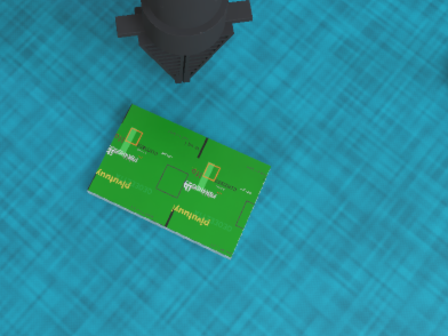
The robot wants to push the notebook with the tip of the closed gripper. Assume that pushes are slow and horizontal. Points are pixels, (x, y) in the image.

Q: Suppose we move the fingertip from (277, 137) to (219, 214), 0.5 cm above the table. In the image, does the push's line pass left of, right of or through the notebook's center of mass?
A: Right of it

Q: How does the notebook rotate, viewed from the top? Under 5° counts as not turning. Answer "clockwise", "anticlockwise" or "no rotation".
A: clockwise
